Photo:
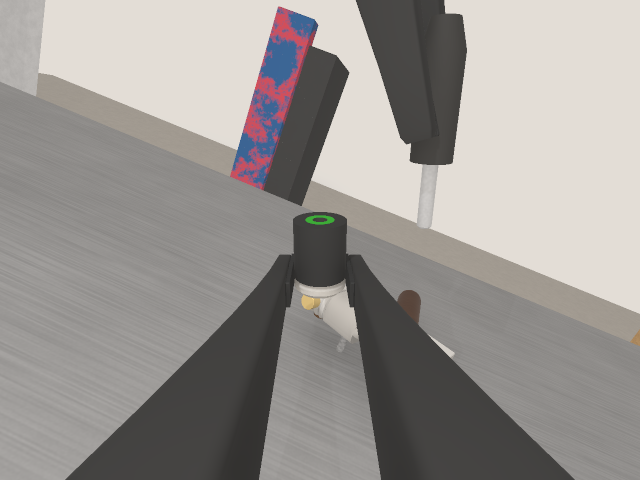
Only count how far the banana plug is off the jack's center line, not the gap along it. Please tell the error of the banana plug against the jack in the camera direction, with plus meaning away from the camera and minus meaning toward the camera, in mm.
-9.2 mm
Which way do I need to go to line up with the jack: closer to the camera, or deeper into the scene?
Deeper into the scene.
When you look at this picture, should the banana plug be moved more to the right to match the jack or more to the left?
left
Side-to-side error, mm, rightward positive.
30.1 mm
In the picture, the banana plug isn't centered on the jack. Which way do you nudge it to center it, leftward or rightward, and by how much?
Leftward, 30.1 mm
